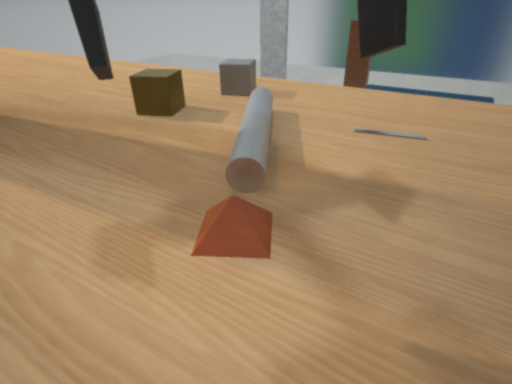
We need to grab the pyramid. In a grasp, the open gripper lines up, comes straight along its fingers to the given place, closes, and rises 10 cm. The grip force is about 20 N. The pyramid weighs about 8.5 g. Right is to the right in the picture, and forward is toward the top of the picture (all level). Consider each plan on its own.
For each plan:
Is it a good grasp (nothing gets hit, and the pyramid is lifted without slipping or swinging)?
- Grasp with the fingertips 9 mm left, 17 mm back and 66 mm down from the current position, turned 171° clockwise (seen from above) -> No.
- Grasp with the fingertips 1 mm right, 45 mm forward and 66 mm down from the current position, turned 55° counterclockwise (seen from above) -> No.
